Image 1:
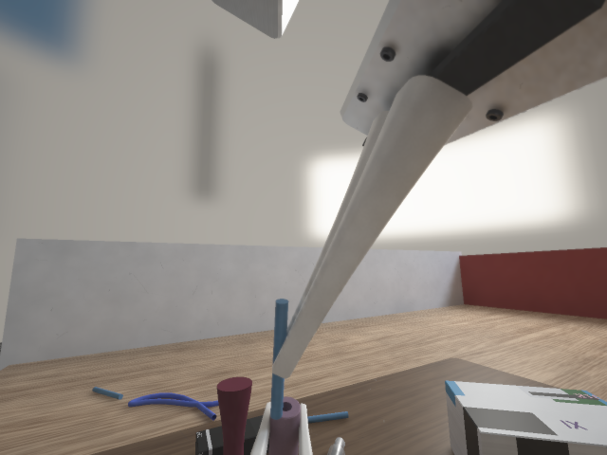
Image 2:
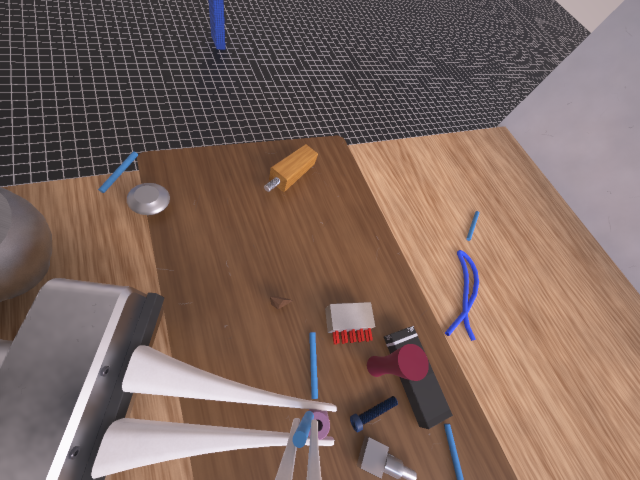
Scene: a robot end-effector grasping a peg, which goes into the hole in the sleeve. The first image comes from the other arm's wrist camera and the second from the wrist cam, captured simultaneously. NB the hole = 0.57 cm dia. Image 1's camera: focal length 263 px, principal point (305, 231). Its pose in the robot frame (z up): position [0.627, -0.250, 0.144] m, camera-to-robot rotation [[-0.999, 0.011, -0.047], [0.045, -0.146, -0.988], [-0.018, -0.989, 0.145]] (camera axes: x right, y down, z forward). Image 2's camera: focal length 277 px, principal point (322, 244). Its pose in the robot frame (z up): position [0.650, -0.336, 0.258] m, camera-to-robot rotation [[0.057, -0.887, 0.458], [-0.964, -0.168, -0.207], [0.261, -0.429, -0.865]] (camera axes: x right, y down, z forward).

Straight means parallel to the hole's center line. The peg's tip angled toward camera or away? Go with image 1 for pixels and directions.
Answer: away
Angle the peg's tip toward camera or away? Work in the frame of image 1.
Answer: toward
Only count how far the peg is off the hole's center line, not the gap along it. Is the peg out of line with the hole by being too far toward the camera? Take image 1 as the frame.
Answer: Yes
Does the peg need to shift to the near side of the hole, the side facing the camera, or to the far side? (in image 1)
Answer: far
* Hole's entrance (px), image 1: (285, 406)
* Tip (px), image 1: (276, 414)
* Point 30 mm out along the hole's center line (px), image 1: (289, 344)
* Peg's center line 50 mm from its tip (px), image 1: (281, 306)
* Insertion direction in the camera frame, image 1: [-0.05, 0.99, 0.09]
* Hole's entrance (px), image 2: (317, 425)
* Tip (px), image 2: (309, 416)
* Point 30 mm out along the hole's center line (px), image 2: (317, 438)
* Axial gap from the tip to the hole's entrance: 0.3 mm
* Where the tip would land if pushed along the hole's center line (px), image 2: (309, 416)
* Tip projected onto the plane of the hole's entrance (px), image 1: (276, 415)
